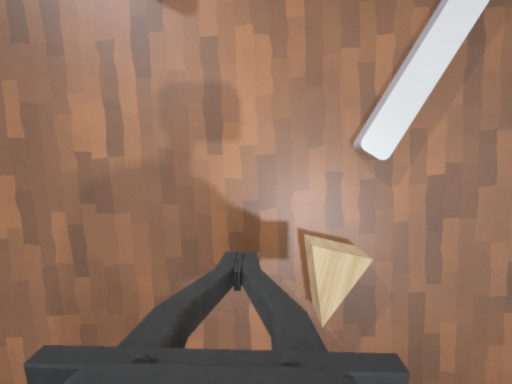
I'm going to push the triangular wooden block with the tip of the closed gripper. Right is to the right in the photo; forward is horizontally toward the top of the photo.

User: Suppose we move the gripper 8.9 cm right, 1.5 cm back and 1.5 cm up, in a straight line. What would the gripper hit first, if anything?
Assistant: The triangular wooden block
